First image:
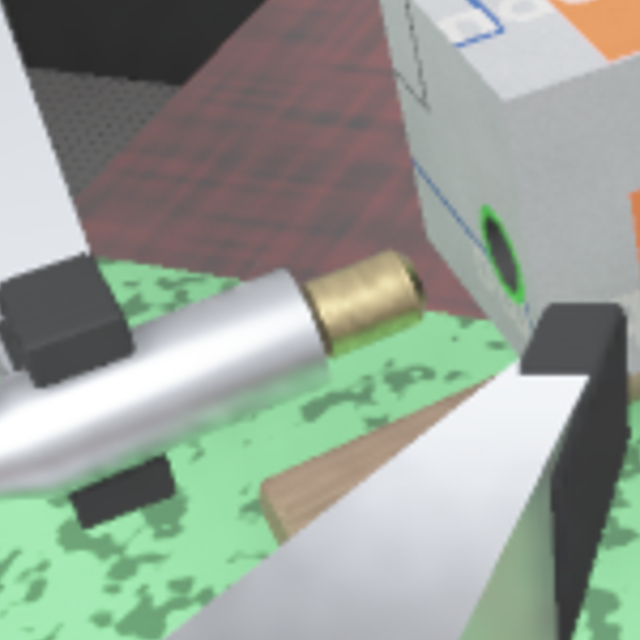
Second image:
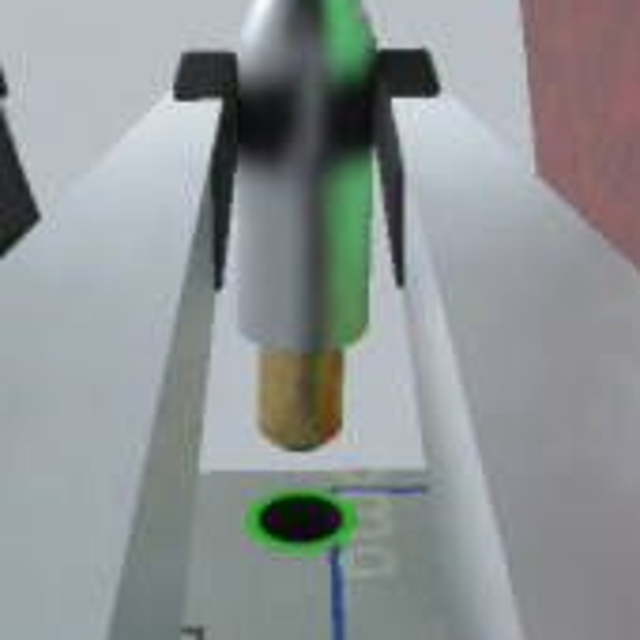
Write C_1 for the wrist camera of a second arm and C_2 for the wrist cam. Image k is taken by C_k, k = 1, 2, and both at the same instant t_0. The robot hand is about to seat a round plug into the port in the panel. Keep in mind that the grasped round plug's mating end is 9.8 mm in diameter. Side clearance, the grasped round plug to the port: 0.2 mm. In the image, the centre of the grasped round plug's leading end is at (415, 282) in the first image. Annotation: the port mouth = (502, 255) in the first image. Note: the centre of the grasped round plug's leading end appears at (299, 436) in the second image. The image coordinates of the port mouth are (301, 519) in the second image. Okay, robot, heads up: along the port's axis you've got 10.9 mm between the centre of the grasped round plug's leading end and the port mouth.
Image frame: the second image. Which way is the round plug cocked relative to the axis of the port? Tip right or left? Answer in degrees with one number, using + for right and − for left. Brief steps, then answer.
Tip at (299, 436)
30 mm back along its center line: (304, 187)
If it were straight, that would be at (294, 187)
The difference has a component of 9.8 px right
At about 9.1 px/mm, that's 9.8 / 9.1 = 1.1 mm
Its rear end leans asin(1.1 / 30) = 2° that way, so its tip points left
Answer: -2
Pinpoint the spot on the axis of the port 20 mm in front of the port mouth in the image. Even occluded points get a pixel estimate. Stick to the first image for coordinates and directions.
(347, 312)
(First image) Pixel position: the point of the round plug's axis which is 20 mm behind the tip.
(257, 346)
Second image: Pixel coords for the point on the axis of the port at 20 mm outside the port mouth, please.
(298, 360)
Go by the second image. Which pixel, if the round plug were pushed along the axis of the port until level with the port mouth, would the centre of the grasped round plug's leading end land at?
(300, 522)
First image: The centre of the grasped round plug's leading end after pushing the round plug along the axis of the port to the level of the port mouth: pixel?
(499, 251)
